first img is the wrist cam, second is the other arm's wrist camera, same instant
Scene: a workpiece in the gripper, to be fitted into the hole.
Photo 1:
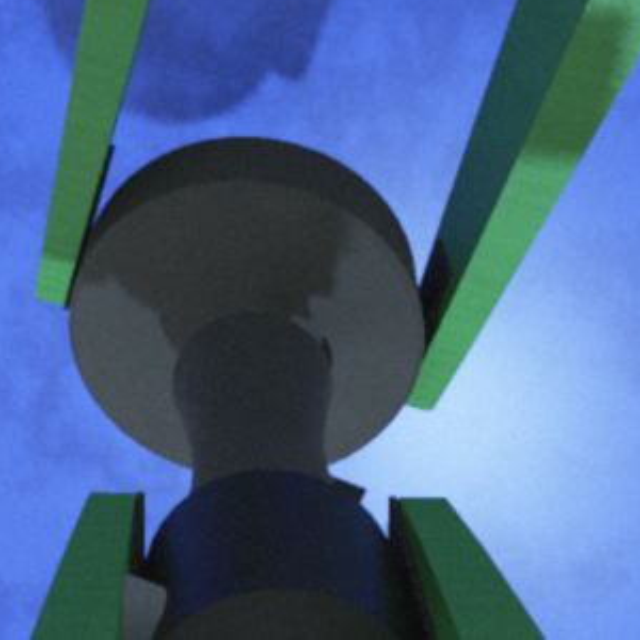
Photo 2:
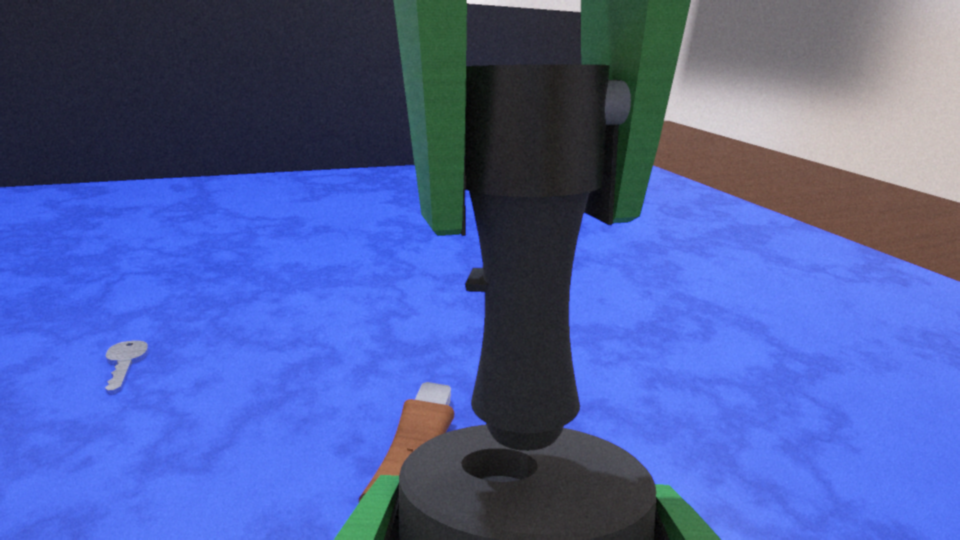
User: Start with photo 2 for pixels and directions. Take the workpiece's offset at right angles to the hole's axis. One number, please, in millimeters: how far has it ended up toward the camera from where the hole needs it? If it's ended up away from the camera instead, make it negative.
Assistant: +3.8 mm

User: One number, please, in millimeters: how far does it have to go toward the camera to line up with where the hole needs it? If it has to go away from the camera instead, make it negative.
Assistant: -3.8 mm

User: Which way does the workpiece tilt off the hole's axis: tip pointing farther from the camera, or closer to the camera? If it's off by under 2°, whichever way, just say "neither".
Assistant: Farther

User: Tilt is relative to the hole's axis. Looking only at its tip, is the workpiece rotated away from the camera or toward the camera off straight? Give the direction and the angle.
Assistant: Away from the camera, 12°

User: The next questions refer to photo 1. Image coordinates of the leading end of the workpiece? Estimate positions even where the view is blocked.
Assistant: [250, 365]

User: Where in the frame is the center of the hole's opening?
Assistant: [277, 358]

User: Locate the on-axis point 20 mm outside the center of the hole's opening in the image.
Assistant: [274, 444]

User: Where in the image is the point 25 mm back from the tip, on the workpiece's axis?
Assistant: [257, 452]

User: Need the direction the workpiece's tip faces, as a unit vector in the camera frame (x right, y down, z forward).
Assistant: [0.04, -0.21, 0.98]

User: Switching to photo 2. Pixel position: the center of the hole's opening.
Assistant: [499, 463]

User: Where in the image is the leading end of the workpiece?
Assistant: [524, 430]

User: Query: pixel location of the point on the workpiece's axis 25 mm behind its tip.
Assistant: [526, 321]

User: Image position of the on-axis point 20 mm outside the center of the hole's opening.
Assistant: [501, 375]

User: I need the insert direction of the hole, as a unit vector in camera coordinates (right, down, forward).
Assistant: [-0.02, 0.99, 0.12]

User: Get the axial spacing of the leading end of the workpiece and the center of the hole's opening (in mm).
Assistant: 9.4

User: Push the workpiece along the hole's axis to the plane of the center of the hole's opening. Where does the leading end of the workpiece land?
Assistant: [523, 472]

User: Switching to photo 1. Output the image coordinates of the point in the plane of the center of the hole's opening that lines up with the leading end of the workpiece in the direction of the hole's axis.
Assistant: [252, 328]
